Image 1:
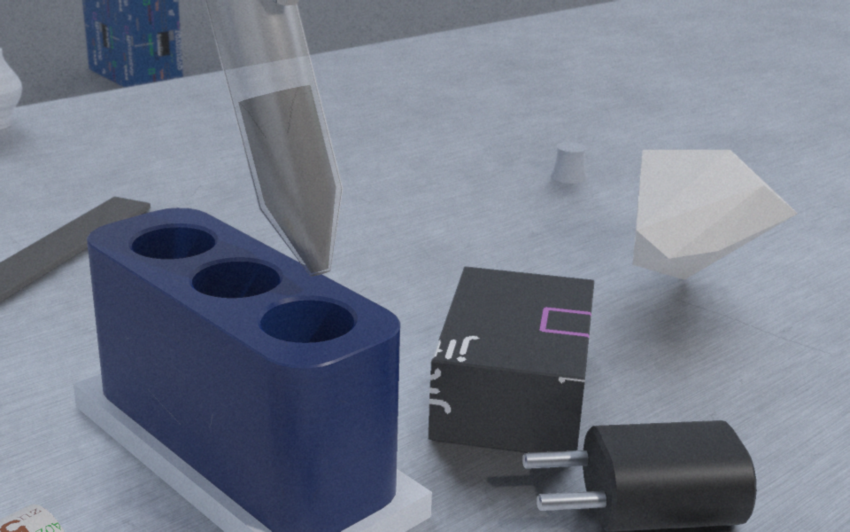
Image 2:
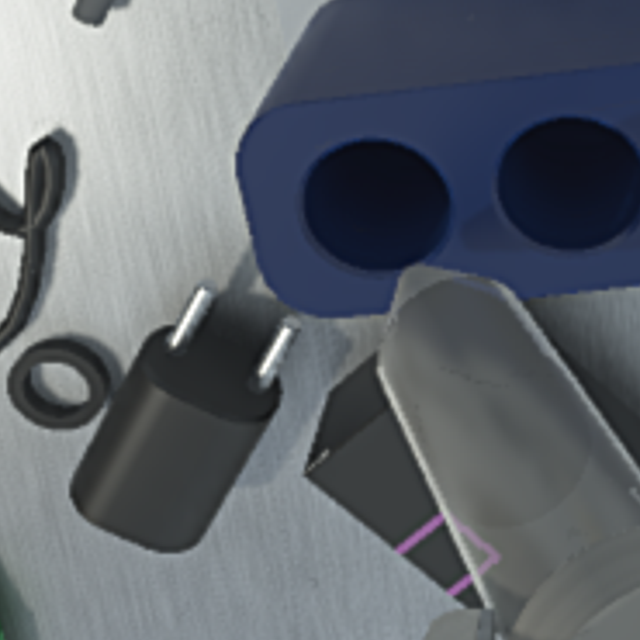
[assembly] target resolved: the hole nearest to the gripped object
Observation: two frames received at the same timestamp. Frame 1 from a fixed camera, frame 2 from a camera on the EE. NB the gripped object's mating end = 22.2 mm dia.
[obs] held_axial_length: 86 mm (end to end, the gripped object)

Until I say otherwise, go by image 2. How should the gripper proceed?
Swing the gripped object's back end 22° left and 9° farther from the camera, pivoting on its leading end. Shift the gripped object 9.1 mm left and 5.9 mm closer to the camera. Then push it straight in.
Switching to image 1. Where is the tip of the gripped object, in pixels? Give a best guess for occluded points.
(320, 273)
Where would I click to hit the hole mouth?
(307, 318)
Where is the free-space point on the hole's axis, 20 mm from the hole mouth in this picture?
(306, 246)
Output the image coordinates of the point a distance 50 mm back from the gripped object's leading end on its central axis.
(272, 84)
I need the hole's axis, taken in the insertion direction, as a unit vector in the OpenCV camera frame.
[-0.03, 0.90, 0.43]
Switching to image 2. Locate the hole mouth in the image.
(376, 209)
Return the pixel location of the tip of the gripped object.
(416, 281)
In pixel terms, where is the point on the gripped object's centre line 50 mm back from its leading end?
(528, 473)
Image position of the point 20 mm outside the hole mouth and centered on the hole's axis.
(353, 277)
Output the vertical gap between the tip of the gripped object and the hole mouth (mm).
7.7 mm
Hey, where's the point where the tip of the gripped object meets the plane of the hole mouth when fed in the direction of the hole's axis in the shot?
(422, 255)
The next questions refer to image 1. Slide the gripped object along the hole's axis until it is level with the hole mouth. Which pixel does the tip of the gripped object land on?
(320, 299)
